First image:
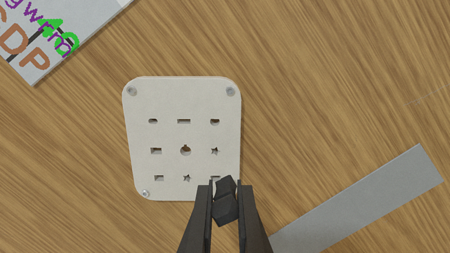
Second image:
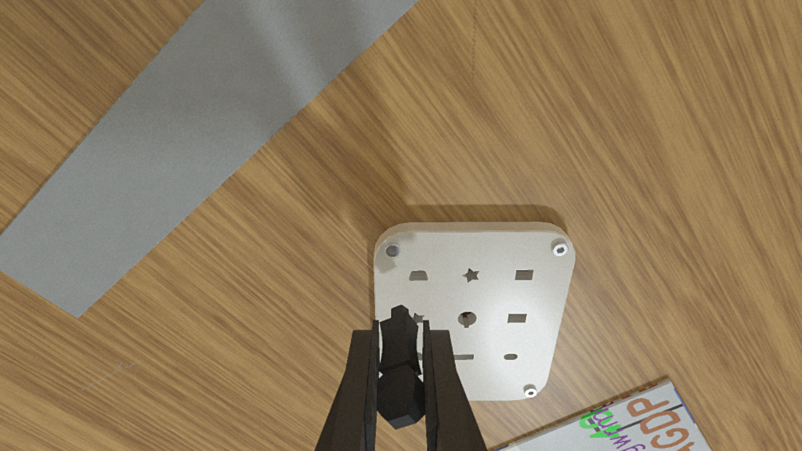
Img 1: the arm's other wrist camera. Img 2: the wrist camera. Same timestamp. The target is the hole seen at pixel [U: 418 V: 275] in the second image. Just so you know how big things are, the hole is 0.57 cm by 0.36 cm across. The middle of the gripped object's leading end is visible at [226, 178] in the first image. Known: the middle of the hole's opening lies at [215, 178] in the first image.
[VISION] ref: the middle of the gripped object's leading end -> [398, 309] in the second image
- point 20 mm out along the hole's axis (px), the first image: [213, 202]
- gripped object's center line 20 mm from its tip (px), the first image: [225, 200]
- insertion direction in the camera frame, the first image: [0.01, -0.37, 0.93]
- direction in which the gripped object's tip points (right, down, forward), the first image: [0.02, -0.27, 0.96]
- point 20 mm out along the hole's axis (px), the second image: [421, 323]
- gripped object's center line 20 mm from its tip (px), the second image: [400, 370]
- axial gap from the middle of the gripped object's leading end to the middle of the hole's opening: 8 mm
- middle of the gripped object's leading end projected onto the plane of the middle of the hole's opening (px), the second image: [398, 290]
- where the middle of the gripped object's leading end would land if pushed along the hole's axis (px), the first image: [226, 170]

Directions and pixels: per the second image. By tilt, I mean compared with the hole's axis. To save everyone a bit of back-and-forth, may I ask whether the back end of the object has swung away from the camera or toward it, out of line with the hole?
Away

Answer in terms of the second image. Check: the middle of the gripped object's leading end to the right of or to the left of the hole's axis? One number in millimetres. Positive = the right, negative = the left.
-6

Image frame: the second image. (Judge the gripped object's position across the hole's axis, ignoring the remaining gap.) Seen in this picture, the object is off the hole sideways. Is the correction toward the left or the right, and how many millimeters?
Toward the right, 6 mm

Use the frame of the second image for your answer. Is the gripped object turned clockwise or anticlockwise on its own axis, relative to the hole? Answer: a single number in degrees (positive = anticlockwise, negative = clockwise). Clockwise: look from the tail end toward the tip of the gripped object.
+28

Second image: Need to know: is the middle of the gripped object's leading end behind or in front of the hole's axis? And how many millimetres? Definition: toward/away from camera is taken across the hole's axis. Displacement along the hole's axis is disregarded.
5 mm behind

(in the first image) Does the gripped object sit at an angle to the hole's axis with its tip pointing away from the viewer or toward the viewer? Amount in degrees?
6° away

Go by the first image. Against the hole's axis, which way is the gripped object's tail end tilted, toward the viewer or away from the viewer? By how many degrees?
6° toward
